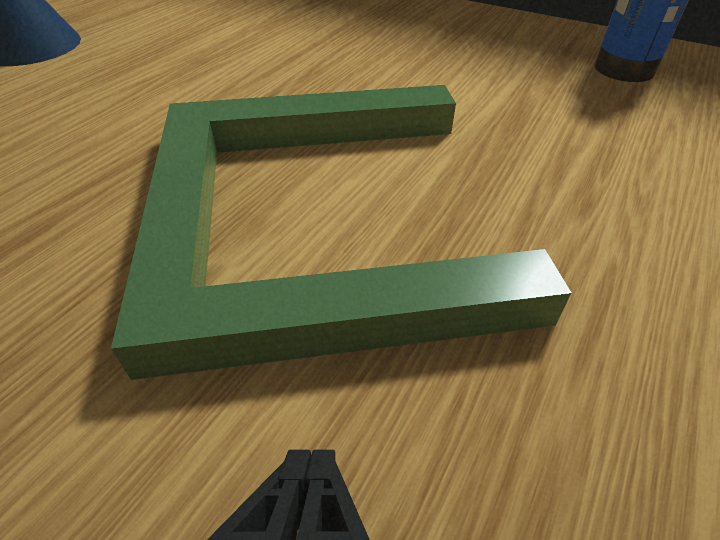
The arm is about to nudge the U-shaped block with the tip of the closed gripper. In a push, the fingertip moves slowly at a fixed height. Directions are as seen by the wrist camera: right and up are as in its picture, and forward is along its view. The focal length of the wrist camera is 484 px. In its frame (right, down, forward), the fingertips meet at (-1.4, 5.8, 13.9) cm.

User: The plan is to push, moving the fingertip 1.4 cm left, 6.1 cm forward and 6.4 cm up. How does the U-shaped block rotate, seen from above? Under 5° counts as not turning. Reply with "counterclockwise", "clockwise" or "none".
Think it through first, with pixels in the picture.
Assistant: The push goes from (311, 472) to (291, 256).
In the picture, it goes mostly up.
The center of mass is at (288, 198). Projected to the push's height, it's at (287, 193).
The push's line passes through the center of mass.
Pushing up, through the center of mass, slides it with almost no turn.
Answer: none

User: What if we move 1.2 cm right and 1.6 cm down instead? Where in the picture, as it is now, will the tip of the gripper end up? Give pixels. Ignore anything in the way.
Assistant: (354, 528)
